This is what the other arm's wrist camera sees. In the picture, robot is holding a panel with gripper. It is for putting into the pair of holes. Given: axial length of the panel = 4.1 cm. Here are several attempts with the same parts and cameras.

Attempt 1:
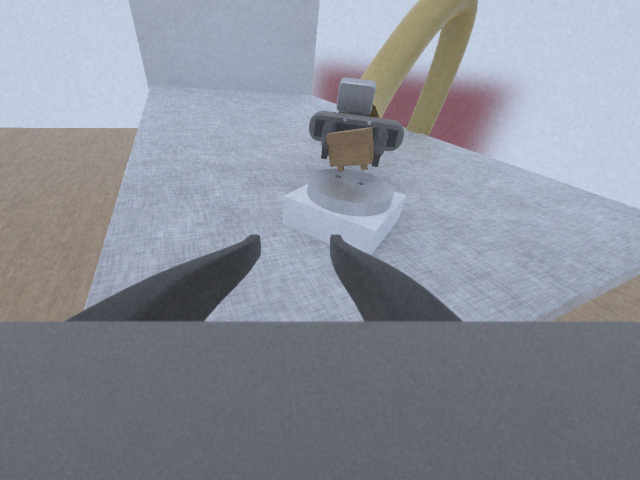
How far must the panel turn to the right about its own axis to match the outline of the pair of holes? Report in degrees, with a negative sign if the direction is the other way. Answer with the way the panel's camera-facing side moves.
-2
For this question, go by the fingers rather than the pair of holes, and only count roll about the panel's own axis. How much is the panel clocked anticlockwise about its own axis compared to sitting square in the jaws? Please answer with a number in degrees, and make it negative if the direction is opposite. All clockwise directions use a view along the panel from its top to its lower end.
-21
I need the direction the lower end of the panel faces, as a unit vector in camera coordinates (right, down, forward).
[0.18, 0.88, 0.44]
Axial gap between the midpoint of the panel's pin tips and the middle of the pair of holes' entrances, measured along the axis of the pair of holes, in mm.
9.4 mm

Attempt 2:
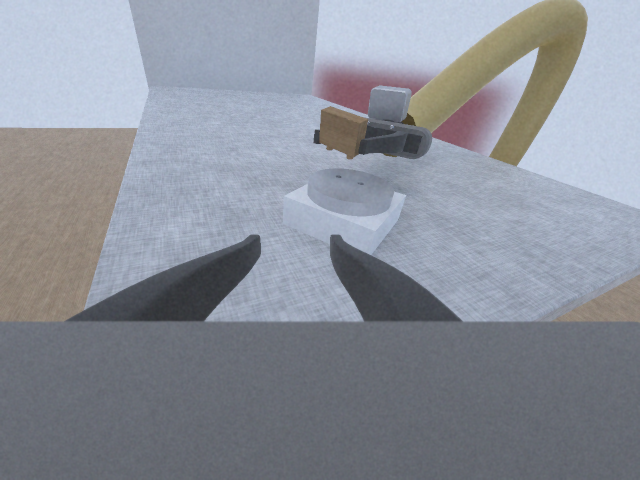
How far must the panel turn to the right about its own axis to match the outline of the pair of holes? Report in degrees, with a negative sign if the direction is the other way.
+9
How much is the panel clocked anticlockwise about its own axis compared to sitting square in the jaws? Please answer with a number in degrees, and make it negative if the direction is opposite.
-9
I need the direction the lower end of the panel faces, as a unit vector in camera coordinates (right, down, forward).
[-0.03, 0.69, 0.72]
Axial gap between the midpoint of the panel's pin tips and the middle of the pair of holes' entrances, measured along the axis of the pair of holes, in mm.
24.9 mm

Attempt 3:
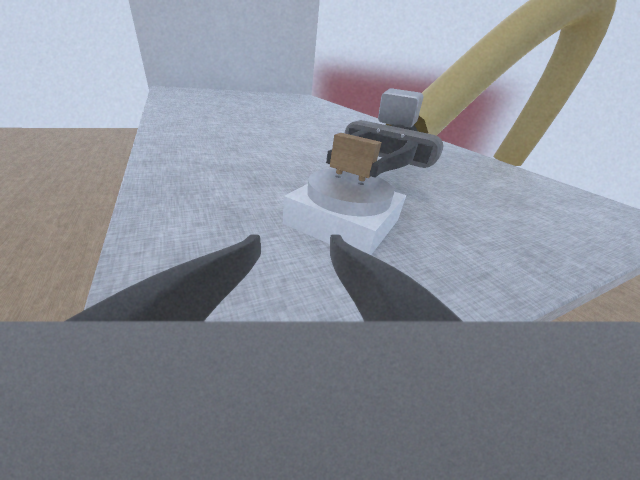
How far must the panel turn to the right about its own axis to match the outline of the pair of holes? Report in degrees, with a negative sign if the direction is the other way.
0
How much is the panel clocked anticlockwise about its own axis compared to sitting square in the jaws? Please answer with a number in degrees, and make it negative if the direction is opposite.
0
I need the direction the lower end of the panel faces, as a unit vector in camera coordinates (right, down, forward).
[-0.09, 0.82, 0.57]
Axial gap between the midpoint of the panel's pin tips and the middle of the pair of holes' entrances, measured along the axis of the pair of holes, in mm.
3.8 mm

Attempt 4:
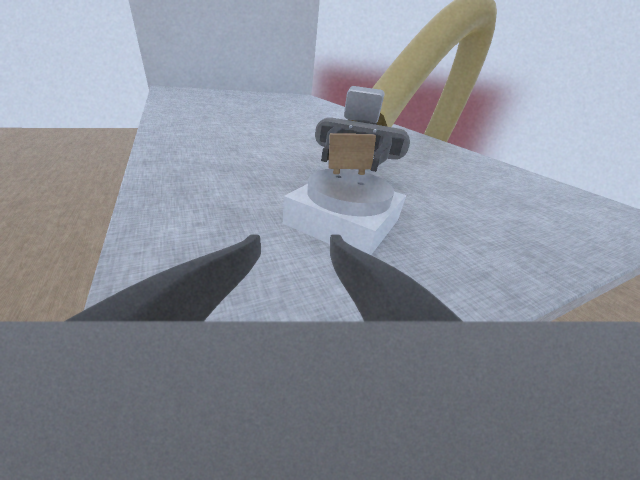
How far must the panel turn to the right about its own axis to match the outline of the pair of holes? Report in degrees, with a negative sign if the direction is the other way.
-30
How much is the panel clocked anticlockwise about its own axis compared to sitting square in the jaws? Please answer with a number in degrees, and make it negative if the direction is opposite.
+12
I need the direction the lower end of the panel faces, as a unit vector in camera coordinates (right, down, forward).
[-0.02, 0.89, 0.46]
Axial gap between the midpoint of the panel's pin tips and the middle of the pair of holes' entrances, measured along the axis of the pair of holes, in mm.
5.8 mm

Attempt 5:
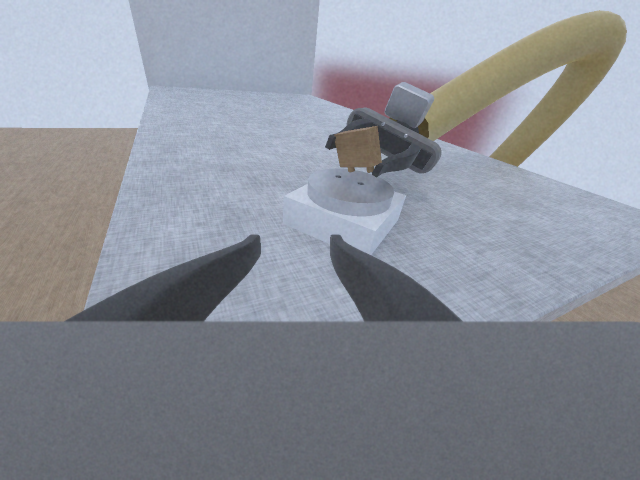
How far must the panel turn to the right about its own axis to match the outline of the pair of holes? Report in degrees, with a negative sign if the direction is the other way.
+21
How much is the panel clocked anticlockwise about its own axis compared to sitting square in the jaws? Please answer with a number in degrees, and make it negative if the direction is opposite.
-19
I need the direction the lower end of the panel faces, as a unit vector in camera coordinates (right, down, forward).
[0.24, 0.87, 0.42]
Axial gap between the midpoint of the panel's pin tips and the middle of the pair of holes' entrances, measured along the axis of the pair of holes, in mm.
14.1 mm

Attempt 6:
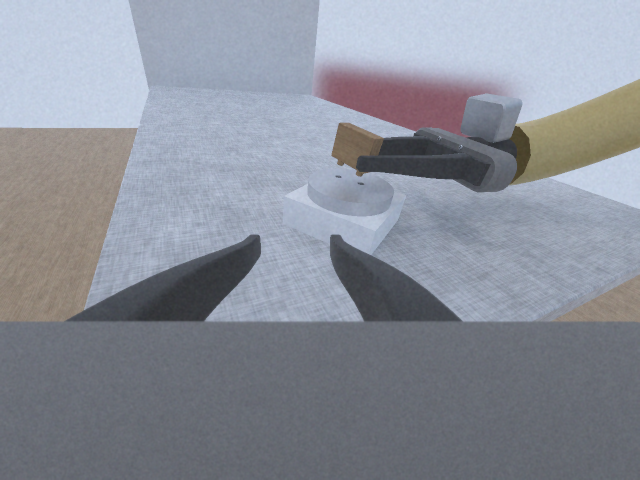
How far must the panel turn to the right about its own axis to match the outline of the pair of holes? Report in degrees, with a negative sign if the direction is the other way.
+16
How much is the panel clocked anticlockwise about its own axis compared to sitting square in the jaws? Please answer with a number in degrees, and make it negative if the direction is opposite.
+26
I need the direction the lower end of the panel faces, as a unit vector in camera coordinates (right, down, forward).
[-0.18, 0.77, 0.61]
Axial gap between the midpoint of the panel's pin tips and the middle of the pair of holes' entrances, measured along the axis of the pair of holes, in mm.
13.2 mm

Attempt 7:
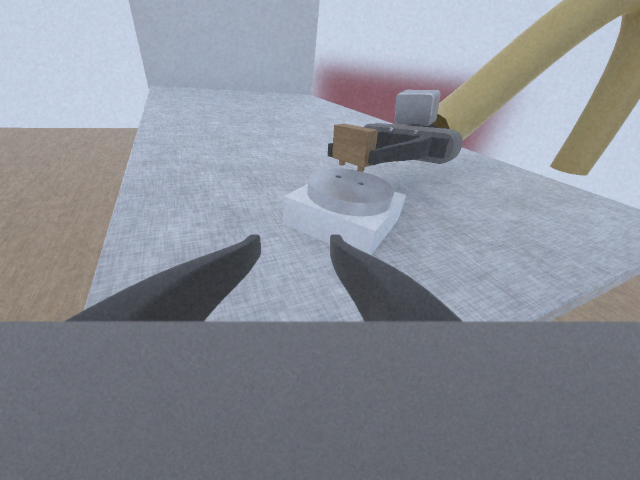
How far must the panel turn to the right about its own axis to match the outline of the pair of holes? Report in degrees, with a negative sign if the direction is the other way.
+18
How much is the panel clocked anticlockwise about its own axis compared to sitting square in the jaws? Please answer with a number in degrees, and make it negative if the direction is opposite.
-8
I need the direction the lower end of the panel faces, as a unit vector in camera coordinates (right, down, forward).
[-0.02, 0.84, 0.54]
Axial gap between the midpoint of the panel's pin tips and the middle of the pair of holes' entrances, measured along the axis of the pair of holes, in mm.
13.0 mm

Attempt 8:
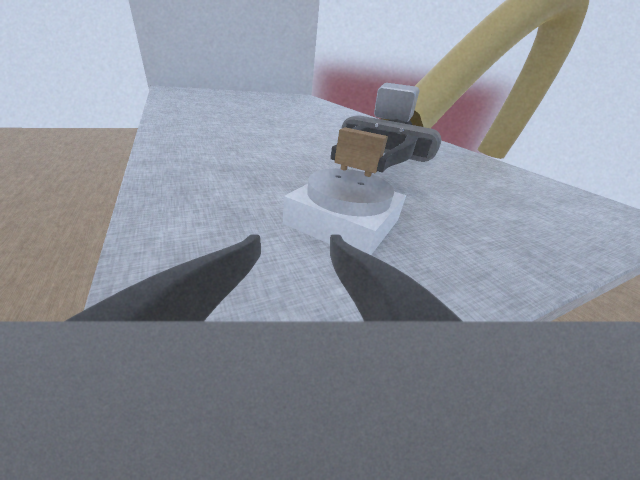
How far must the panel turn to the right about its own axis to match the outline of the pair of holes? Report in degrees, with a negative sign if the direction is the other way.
-4
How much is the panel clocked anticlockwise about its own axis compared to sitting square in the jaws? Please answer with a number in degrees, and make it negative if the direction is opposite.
0
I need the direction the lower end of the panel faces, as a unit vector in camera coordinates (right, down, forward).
[-0.09, 0.82, 0.57]
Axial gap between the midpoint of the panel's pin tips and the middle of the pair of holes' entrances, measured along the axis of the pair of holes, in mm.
9.9 mm
